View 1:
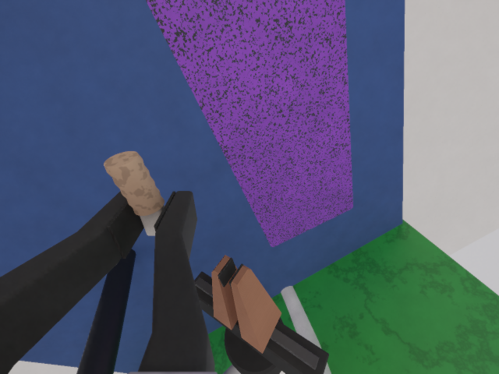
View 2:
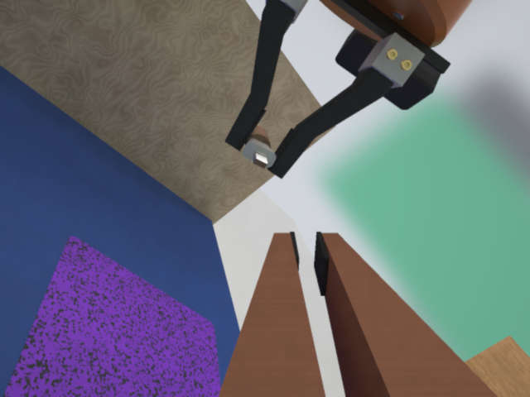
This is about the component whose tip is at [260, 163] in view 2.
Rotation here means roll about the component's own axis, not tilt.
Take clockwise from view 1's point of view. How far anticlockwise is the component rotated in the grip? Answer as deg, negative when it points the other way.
-6
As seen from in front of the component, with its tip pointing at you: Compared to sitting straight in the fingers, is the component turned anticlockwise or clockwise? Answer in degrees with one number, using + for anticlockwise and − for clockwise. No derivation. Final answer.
6
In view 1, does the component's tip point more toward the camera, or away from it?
Away
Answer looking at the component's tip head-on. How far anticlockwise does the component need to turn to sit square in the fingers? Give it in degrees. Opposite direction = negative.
-6
